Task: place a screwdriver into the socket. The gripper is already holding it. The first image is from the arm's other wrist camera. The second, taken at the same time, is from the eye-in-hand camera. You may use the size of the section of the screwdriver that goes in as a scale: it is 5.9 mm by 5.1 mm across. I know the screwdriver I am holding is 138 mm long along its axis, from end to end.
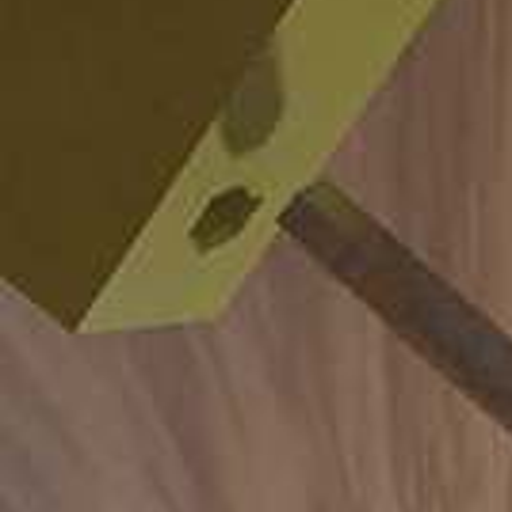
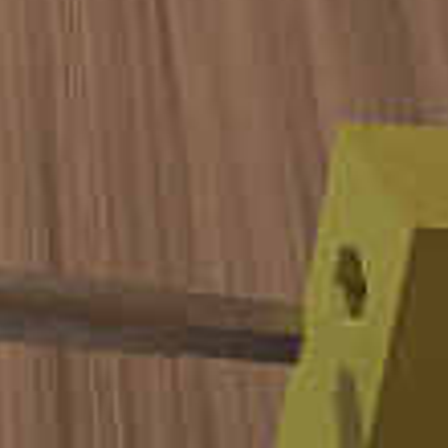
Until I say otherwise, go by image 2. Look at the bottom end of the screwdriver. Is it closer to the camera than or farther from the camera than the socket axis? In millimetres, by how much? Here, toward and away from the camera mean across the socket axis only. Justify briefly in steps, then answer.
Image 2: tip at (296, 333), socket at (349, 286)
Image 1: tip at (301, 203), socket at (225, 217)
Let g be the gap along the axis, d the offset away from image 2's camera, and s the offset downward in image 2
s ≈ 4.0 mm
In image 2 it looks 4.4 mm out along the axis: 0.93 g + 0.36 d = 4.4
In image 1 it looks -4.5 mm across the axis (down is positive): -0.82 d - 0.57 s = -4.5
Solving: g = 3.7 mm, d = 2.7 mm
Final answer: farther, 2.7 mm
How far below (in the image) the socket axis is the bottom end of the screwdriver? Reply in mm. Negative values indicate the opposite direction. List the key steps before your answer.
Tip at (296, 333), socket at (349, 286)
Gap along the axis ≈ 3.7 mm
Pushed straight in, it lands at (338, 335)
Its miss has a component of 49.6 px down in the image
Scale that way ≈ 12.35 px/mm
Offset = 49.6 / 12.35 = 4.0 mm
Final answer: 4.0
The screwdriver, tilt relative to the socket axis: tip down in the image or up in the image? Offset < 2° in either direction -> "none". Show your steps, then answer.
Tip at (296, 333)
20 mm back along its center line: (60, 310)
If it were straight, that would be at (61, 322)
The difference has a component of 11.3 px up in the image
At about 12.38 px/mm, that's 11.3 / 12.38 = 0.9 mm
Its rear end leans asin(0.9 / 20) = 3° that way, so its tip points down in the image
Final answer: down
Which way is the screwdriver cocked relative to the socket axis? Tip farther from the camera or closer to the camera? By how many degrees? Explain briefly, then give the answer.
Tip at (296, 333)
20 mm back along its center line: (60, 310)
If it were straight, that would be at (61, 322)
The difference has a component of 1.3 px farther from the camera
At about 2.66 px/mm, that's 1.3 / 2.66 = 0.5 mm
Its rear end leans asin(0.5 / 20) = 1° that way, so its tip points closer to the camera
Final answer: closer, 1°
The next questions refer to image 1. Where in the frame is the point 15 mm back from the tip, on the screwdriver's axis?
(466, 347)
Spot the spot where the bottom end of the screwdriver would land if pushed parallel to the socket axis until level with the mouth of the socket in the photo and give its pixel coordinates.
(260, 168)
